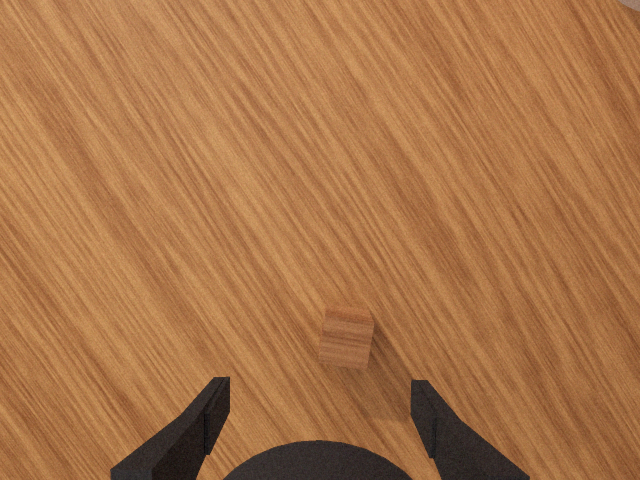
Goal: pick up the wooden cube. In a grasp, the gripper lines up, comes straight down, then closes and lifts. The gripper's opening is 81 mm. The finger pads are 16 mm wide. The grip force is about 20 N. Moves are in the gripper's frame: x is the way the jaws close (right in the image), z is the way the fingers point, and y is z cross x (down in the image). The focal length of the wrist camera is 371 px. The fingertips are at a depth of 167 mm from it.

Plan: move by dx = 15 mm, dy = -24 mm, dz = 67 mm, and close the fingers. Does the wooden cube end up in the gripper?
Yes

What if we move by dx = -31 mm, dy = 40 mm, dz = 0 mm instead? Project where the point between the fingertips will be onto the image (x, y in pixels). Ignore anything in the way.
(251, 477)

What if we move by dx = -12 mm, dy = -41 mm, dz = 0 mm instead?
(294, 306)

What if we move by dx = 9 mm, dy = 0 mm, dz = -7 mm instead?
(340, 403)

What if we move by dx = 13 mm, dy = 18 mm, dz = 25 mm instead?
(344, 406)

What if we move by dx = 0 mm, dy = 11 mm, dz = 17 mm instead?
(320, 399)

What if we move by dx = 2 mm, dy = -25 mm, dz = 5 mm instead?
(326, 335)
